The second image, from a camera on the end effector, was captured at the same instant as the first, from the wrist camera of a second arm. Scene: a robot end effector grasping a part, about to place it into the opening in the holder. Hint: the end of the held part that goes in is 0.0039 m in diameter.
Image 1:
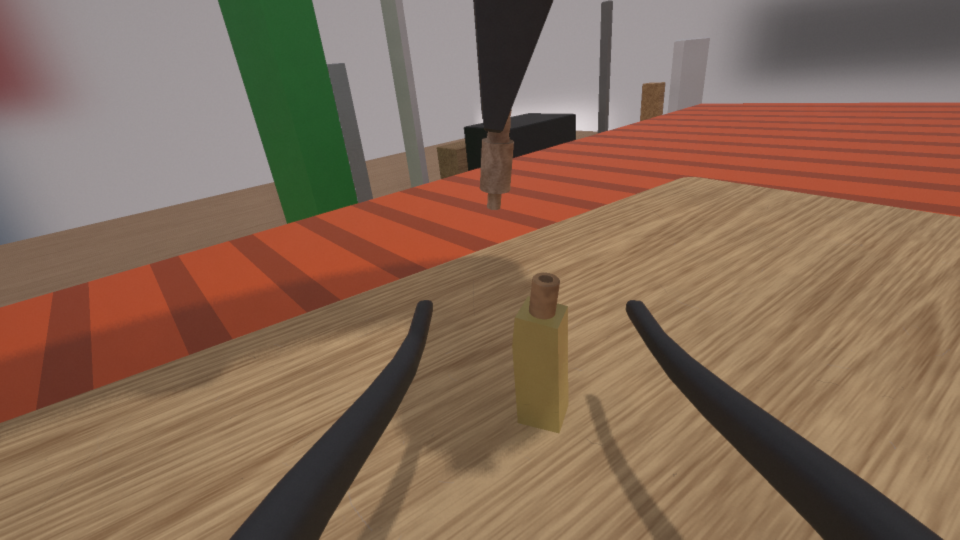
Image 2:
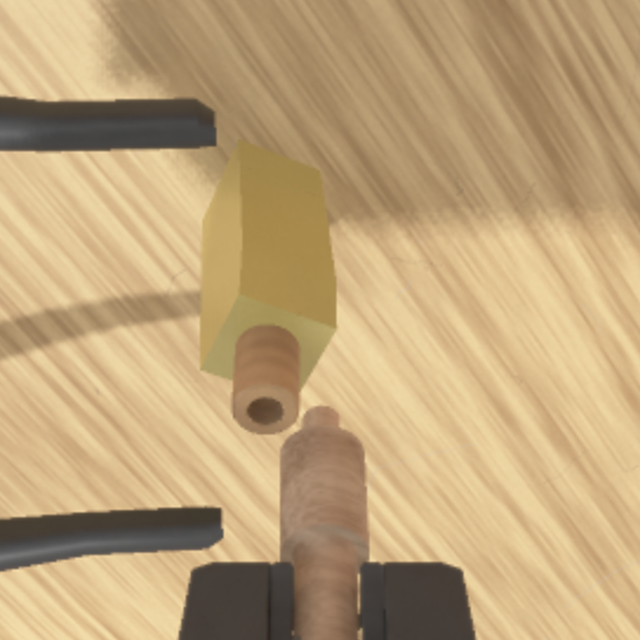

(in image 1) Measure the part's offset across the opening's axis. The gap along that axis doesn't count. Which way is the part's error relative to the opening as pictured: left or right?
Left

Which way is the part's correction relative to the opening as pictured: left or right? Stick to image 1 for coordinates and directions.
Right

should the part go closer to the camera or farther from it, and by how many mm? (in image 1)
closer to the camera, 4.3 mm

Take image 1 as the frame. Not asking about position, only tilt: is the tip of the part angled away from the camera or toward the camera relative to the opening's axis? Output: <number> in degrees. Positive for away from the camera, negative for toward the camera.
-0.7
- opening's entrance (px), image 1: [546, 278]
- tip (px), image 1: [493, 207]
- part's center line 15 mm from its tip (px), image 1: [497, 155]
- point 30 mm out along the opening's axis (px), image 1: [559, 179]
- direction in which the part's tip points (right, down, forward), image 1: [-0.04, 0.88, 0.48]
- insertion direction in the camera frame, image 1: [-0.03, 0.87, 0.49]
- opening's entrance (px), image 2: [265, 412]
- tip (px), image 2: [321, 418]
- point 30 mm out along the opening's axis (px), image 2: [258, 603]
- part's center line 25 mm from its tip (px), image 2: [325, 607]
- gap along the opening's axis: 1.93 cm
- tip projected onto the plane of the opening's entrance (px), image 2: [320, 304]
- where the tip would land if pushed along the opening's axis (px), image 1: [490, 266]
